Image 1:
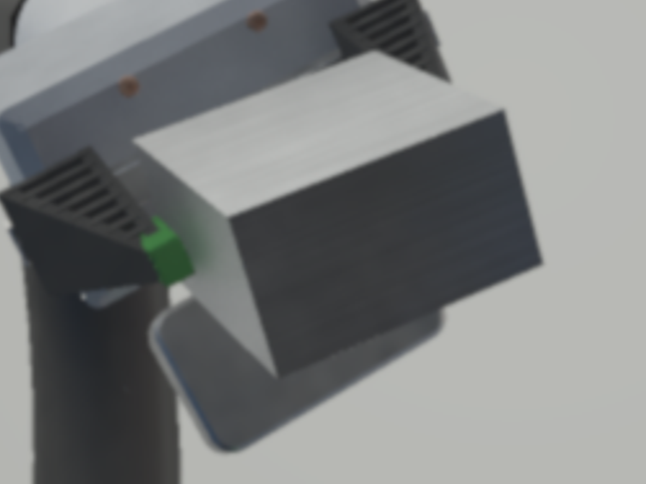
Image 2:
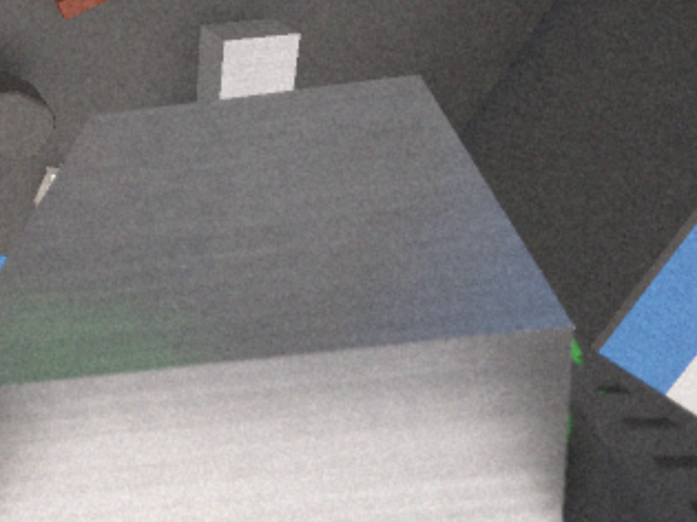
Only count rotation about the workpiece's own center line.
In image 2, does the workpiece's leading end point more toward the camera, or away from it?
away
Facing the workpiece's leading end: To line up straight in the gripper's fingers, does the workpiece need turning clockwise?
no
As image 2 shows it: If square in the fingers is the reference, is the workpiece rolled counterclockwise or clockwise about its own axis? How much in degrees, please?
7.5 degrees counterclockwise
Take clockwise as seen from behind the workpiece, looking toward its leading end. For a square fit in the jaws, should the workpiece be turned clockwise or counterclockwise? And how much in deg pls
7.5 degrees clockwise
